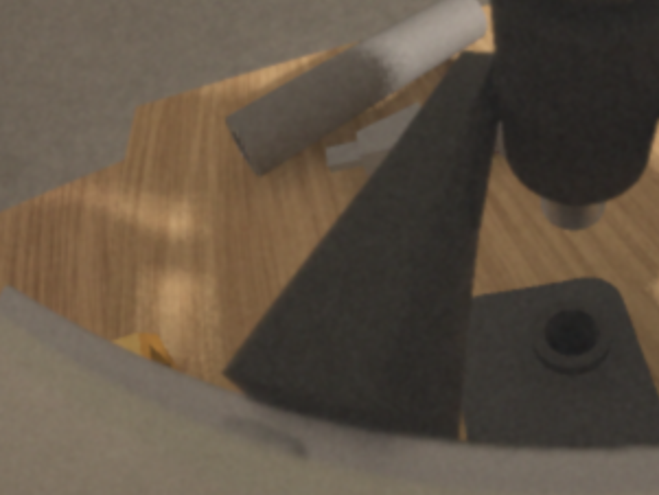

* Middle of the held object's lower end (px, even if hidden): (572, 203)
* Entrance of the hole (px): (571, 332)
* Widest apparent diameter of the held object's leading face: 62 px
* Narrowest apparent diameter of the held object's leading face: 53 px
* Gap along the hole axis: 39.1 mm
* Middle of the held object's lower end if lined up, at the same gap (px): (569, 238)
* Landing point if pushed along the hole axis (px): (574, 302)
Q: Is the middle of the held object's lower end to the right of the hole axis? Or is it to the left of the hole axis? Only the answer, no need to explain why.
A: Right
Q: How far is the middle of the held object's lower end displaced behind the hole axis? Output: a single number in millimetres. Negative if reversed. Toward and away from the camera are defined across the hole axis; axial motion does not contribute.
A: 8.5
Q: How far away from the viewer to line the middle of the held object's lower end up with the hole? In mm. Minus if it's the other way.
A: -8.5
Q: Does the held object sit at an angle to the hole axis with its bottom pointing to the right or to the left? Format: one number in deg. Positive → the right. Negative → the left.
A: -2
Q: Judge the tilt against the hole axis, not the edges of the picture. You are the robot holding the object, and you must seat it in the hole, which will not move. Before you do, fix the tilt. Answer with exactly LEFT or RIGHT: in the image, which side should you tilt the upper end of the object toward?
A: LEFT
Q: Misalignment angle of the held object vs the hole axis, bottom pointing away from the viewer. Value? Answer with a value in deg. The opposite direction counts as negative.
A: 12
